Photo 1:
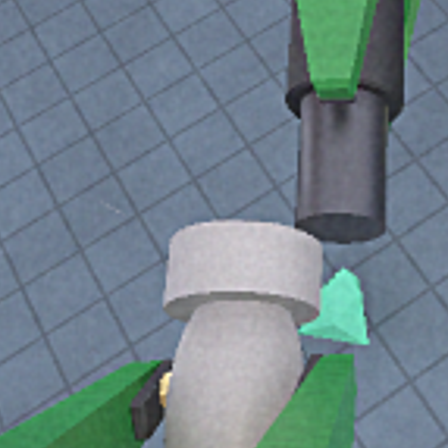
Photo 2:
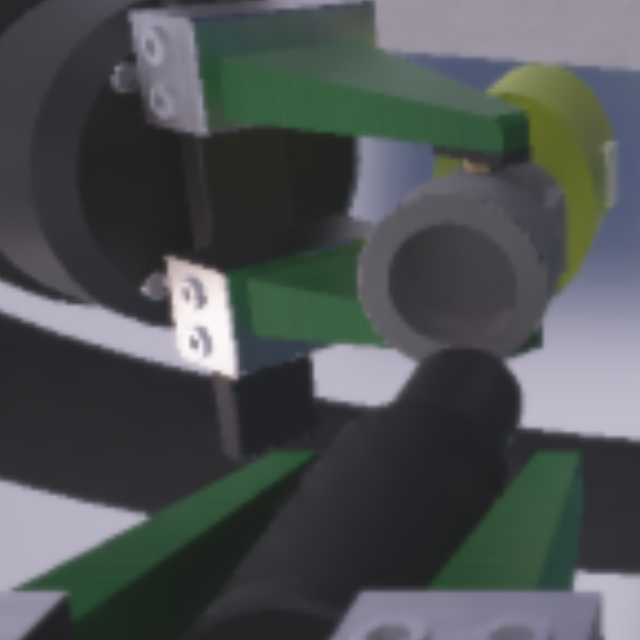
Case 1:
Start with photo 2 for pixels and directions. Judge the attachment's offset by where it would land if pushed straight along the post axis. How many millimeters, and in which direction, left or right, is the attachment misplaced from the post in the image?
1 mm, left
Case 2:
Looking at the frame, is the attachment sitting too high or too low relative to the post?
Too high
